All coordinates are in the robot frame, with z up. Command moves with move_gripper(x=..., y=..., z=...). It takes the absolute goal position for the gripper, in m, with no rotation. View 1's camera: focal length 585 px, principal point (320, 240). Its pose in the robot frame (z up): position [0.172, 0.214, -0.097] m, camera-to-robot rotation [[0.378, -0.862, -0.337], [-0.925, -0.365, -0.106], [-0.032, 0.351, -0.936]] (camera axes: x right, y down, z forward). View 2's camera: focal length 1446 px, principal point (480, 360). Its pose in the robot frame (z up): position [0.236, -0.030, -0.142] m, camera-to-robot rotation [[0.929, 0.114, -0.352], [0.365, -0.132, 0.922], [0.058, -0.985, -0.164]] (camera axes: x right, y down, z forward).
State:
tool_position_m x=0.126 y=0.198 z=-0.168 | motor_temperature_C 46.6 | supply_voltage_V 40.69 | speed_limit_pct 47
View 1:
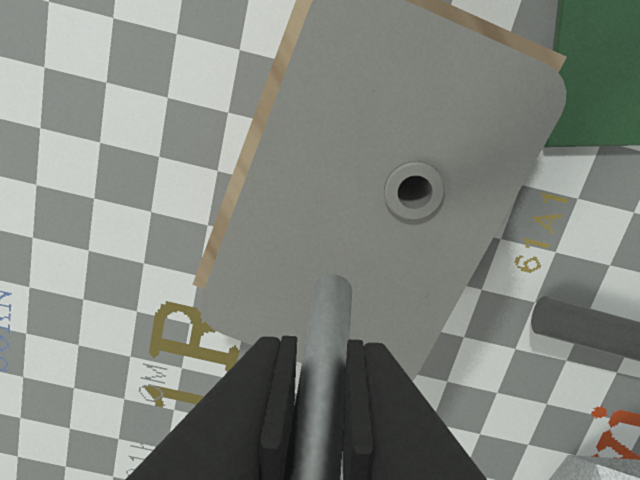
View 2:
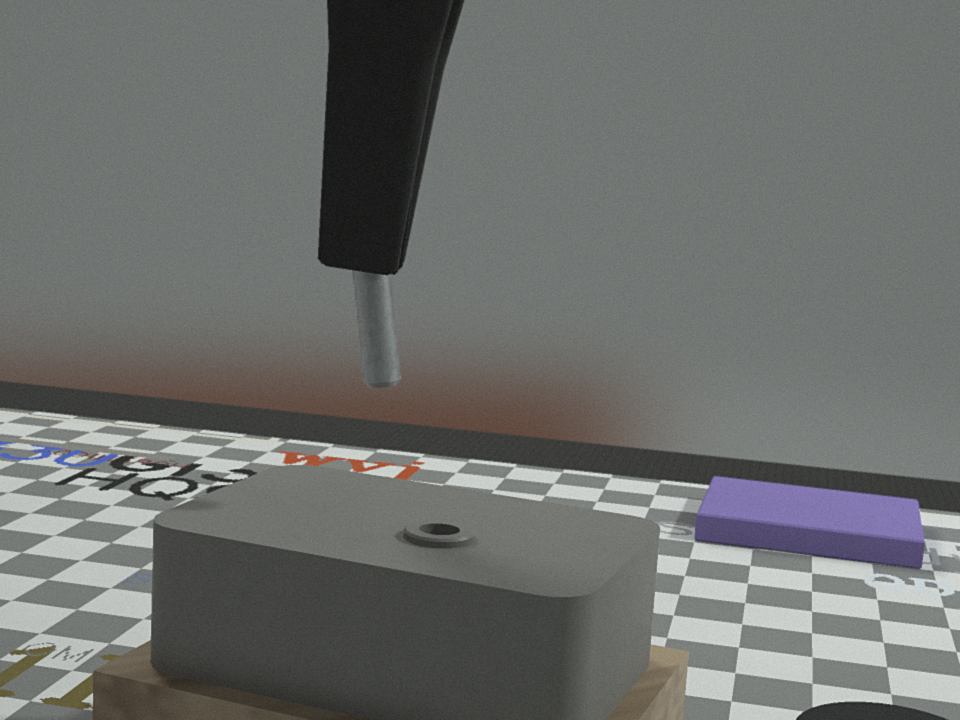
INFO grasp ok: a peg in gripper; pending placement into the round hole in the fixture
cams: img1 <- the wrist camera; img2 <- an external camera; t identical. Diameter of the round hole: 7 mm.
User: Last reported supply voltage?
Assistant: 40.69 V
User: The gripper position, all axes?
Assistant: x=0.126 y=0.198 z=-0.168
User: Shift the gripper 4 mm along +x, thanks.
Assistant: move_gripper(x=0.130, y=0.198, z=-0.168)
